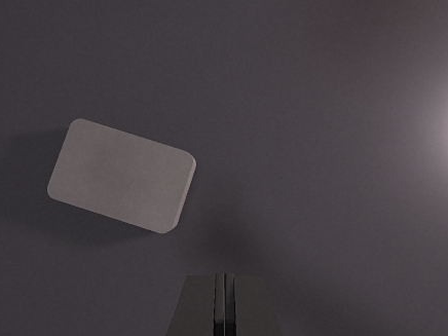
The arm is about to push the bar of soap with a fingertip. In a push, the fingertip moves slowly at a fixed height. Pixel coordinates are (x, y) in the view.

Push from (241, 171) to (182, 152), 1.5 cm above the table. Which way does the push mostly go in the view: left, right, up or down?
left

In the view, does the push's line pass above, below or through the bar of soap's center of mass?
Above it

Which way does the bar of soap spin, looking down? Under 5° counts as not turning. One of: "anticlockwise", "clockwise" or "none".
anticlockwise
